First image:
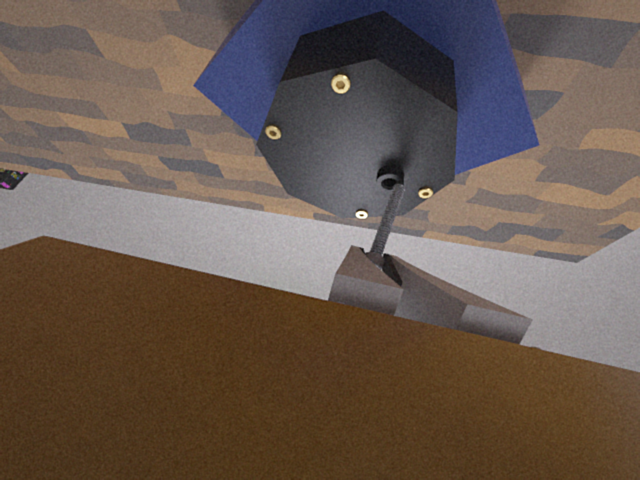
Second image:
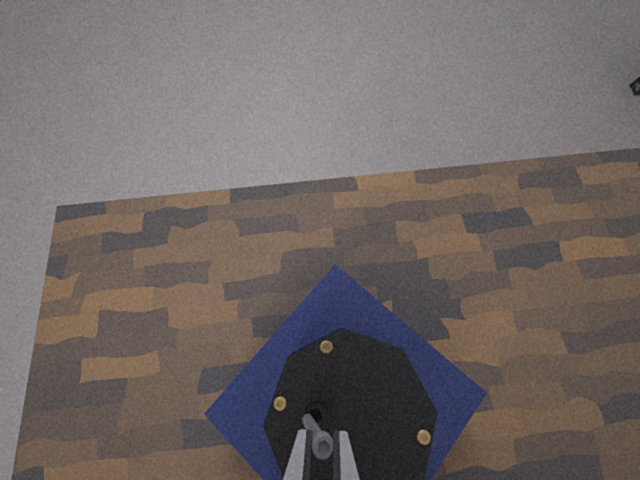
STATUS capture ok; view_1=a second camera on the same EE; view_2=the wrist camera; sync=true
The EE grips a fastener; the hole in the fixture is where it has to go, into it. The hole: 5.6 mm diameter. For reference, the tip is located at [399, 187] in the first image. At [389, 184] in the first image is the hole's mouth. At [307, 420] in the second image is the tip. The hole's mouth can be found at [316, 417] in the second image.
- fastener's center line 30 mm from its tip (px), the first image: [378, 246]
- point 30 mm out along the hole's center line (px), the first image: [384, 244]
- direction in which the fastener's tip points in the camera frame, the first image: [0.38, -0.81, 0.45]
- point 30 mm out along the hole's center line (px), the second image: [313, 440]
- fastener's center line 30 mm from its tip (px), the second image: [318, 439]
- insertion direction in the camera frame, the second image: [0.01, 0.29, 0.96]
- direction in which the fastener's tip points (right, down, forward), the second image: [-0.20, 0.33, 0.92]
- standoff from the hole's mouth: 1.6 mm
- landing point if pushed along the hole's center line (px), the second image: [307, 419]
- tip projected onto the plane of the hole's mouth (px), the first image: [399, 184]
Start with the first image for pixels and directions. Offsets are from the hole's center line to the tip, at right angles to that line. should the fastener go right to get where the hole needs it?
no
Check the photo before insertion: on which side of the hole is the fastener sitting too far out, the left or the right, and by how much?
The right, 4.1 mm
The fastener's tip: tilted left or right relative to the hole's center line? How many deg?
right, 12°
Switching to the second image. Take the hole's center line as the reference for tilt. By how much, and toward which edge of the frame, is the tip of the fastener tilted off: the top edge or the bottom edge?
3° toward the bottom edge
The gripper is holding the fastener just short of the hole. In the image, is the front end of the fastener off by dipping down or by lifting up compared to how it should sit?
down
